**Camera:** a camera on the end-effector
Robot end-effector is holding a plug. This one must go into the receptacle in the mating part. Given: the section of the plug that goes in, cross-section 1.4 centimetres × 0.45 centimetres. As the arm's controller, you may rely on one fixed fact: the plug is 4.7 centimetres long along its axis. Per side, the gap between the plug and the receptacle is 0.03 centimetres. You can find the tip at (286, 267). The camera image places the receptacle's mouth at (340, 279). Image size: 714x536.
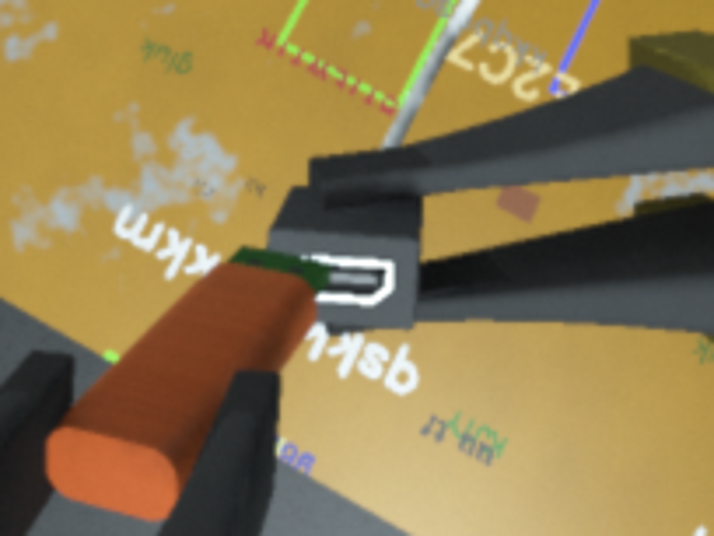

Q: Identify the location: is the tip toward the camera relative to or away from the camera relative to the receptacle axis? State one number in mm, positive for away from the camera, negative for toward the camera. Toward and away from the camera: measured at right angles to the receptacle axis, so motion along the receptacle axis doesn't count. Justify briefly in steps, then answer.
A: Tip at (286, 267), receptacle at (340, 279)
Gap along the axis ≈ 12.7 mm
Pushed straight in, it lands at (299, 237)
Its miss has a component of 25.9 px toward the camera
Scale that way ≈ 6.27 px/mm
Offset = 25.9 / 6.27 = 4.1 mm
=> -4.1
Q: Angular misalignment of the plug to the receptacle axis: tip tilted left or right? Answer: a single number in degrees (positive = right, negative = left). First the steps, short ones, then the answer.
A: Tip at (286, 267)
30 mm back along its center line: (188, 382)
If it were straight, that would be at (246, 362)
The difference has a component of 48.7 px left
At about 8.44 px/mm, that's 48.7 / 8.44 = 5.8 mm
Its rear end leans asin(5.8 / 30) = 11° that way, so its tip points right
=> 11
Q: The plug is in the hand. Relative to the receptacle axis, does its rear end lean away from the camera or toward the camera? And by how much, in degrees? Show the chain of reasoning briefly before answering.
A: Tip at (286, 267)
30 mm back along its center line: (188, 382)
If it were straight, that would be at (246, 362)
The difference has a component of 42.6 px away from the camera
At about 8.33 px/mm, that's 42.6 / 8.33 = 5.1 mm
Its rear end leans asin(5.1 / 30) = 10° that way, so its tip points toward the camera
=> away, 10 deg
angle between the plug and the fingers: 15 deg
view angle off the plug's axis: 34 deg
